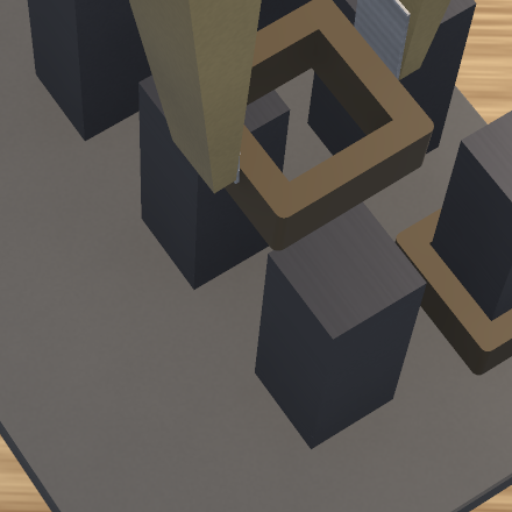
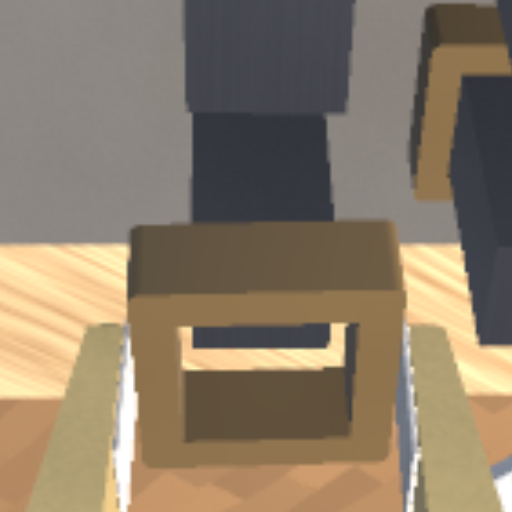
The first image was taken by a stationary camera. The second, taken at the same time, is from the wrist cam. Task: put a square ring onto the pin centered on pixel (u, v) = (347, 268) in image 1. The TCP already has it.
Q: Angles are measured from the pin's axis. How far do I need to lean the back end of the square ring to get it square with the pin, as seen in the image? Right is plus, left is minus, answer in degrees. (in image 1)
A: -2°
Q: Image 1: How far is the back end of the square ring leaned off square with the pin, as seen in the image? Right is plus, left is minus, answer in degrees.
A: 2°
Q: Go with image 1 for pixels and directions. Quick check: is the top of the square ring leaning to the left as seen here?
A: No.
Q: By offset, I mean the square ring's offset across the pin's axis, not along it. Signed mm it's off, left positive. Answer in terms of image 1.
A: 10 mm
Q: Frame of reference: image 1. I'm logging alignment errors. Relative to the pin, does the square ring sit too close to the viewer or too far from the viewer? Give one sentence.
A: It sits too far from the viewer.
